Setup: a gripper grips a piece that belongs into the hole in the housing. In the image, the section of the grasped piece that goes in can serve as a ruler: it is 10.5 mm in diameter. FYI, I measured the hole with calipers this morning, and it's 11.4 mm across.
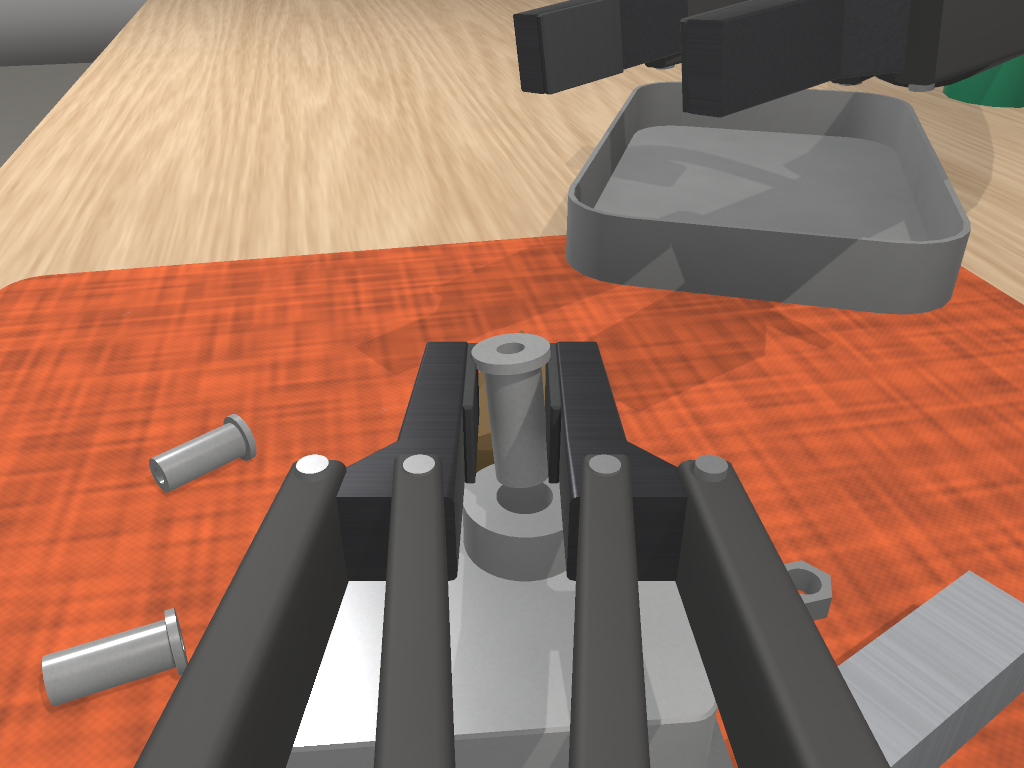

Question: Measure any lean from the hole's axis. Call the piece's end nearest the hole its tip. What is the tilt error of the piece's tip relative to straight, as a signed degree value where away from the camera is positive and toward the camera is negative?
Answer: -6°
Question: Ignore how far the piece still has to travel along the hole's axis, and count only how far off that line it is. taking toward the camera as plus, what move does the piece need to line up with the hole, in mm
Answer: -2.7 mm
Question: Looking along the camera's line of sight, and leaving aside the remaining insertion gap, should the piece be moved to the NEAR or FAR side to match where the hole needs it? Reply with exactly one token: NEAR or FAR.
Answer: FAR
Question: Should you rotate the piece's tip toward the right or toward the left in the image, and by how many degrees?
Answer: Toward the left, 5°
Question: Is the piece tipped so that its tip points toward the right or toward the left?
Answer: Its tip points toward the right.
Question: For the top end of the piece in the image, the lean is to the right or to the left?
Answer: left
